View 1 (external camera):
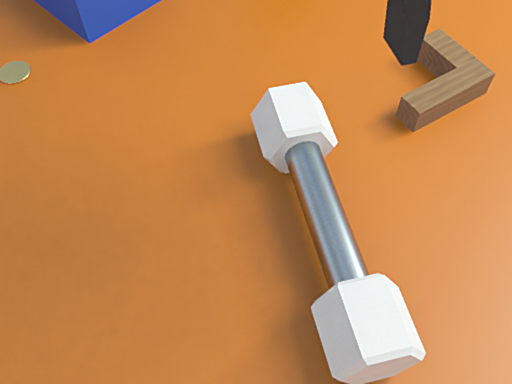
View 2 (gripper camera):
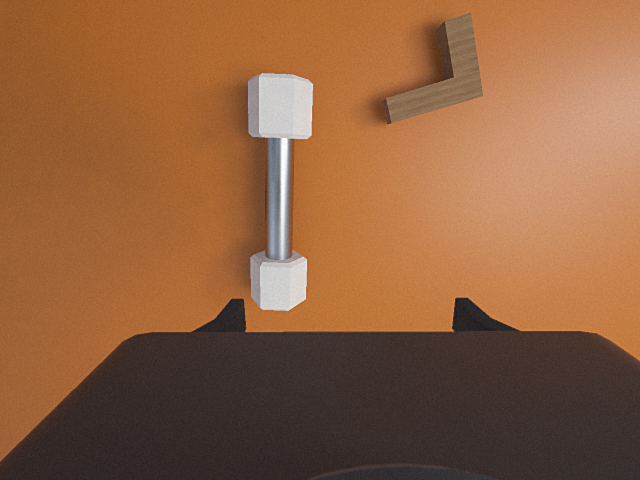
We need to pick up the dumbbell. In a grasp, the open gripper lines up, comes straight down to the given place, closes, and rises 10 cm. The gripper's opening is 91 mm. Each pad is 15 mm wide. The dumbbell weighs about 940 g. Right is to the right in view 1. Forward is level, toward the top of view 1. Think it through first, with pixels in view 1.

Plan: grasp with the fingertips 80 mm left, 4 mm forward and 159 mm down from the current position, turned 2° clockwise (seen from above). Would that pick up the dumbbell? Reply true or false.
Open fingertips: (209, 250) and (353, 216)
Their height above the table: 15 mm
Way in: clear.
The fingers overlap it by 19 mm from their tips.
Width at the pads: 23 mm
Once gripped, the pads press on it head-on.
Weight: about 940 g
Center of mass: (325, 216), 1 mm horizontally from the middle of where it's gripped
The pads can hold that.
Answer: true
